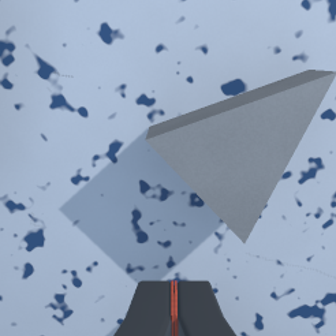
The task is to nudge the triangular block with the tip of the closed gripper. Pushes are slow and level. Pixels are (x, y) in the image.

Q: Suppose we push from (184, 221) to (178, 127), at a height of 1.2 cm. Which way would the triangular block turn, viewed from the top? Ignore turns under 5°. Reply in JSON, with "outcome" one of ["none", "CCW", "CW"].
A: {"outcome": "CW"}
